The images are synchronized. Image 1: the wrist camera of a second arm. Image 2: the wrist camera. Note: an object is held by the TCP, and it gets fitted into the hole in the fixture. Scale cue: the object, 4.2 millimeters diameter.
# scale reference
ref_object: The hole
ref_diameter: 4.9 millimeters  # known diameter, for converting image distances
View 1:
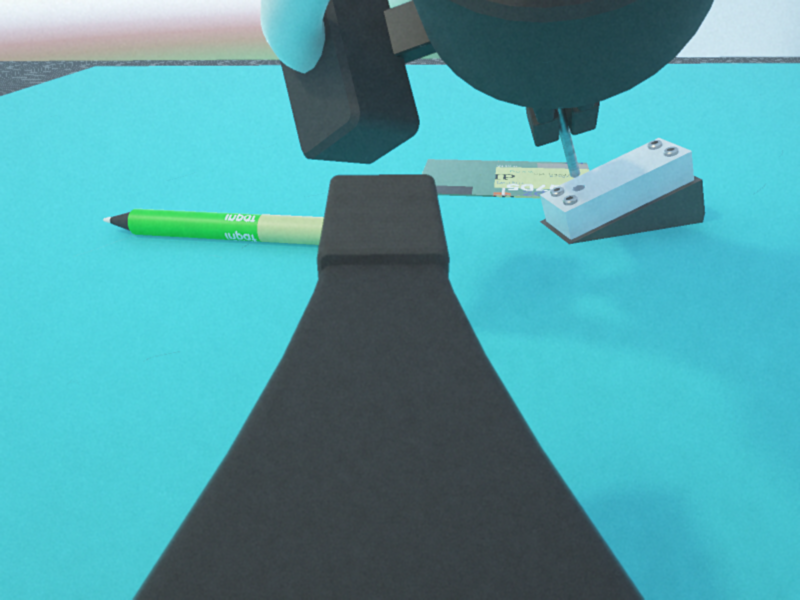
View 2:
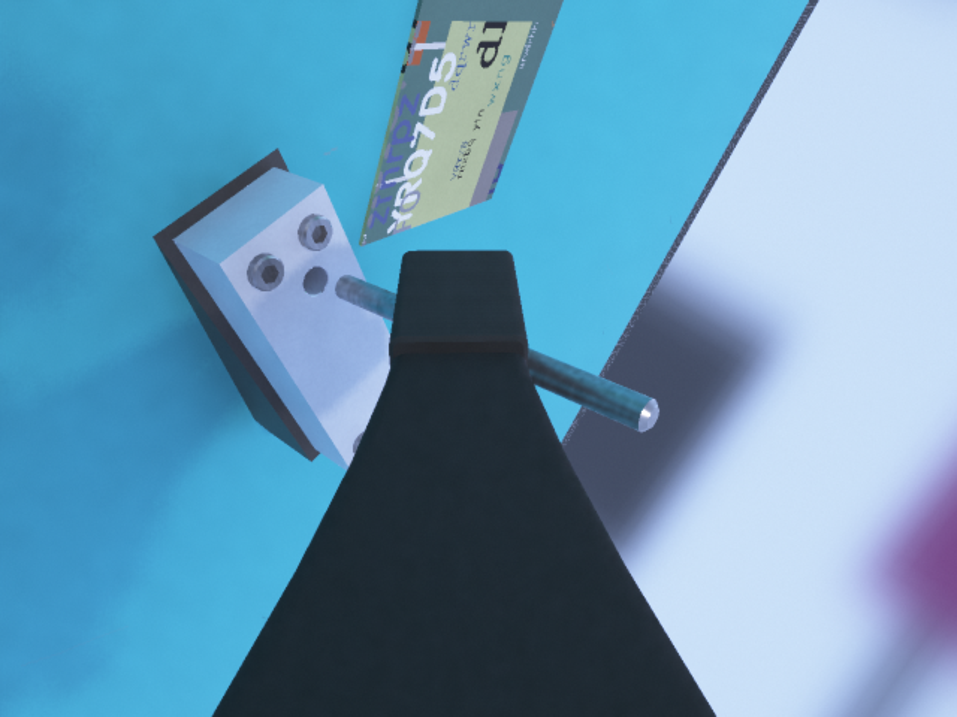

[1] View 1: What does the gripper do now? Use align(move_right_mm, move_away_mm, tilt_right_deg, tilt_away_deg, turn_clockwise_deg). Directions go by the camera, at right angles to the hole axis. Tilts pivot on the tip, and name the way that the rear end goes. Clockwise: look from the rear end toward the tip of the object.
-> align(0.2, -1.8, 2, 1, 0)
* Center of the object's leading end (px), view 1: (575, 176)
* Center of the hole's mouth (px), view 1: (578, 187)
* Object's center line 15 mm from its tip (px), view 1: (567, 143)
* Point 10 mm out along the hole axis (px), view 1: (574, 166)
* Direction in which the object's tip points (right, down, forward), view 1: [0.37, 0.75, 0.55]
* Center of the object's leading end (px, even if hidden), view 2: (342, 285)
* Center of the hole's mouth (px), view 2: (316, 281)
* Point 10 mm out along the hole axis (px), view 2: (355, 300)
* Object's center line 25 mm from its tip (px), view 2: (454, 333)
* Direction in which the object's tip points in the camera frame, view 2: [-0.75, -0.33, 0.57]
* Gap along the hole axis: 4.5 mm
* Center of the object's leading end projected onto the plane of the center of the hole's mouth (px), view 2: (325, 277)
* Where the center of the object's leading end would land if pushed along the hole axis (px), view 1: (577, 185)
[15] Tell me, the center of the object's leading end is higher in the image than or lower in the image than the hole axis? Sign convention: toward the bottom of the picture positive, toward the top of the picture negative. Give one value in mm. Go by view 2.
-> -1.2
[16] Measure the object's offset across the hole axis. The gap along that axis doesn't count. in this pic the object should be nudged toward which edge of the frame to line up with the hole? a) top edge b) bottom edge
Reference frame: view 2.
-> b
